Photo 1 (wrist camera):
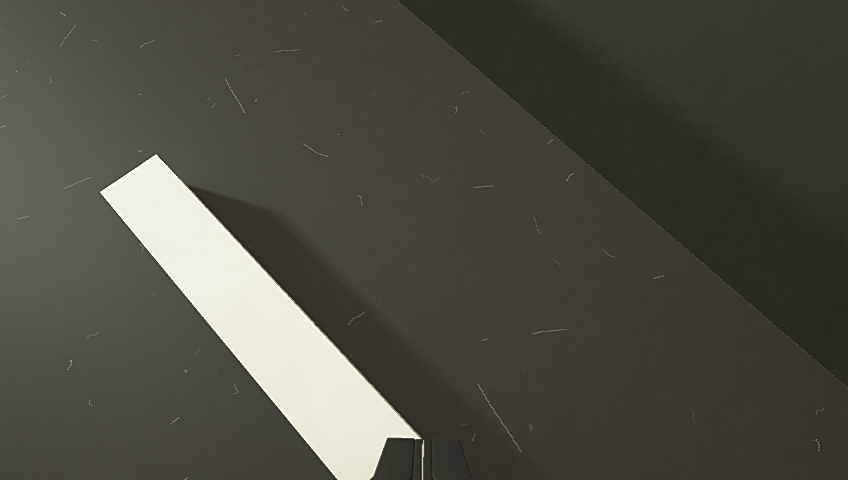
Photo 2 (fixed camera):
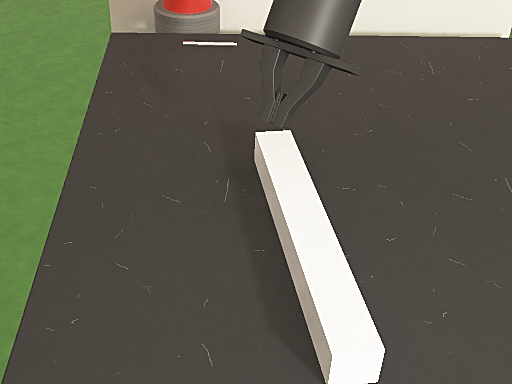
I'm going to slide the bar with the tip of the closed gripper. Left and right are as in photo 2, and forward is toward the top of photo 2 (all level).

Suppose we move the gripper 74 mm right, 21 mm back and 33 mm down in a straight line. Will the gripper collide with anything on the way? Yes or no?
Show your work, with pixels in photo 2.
Path of the gripper's tip: [272, 123] to [363, 175]
Height above the table: 74 mm to 41 mm
Nothing is in the way.
Answer: No
